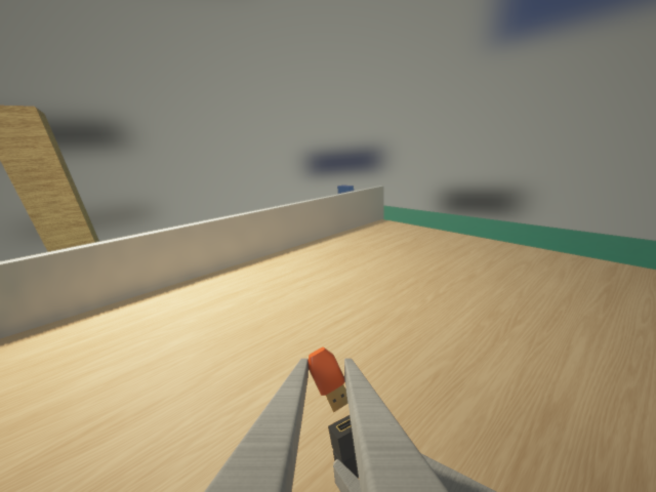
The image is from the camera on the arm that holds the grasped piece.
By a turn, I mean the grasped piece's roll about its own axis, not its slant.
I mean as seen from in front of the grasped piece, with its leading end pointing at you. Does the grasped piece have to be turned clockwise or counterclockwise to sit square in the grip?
counterclockwise
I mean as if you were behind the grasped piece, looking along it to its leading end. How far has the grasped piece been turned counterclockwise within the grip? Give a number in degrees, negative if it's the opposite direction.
+12
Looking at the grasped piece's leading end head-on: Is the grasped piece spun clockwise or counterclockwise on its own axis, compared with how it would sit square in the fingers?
clockwise
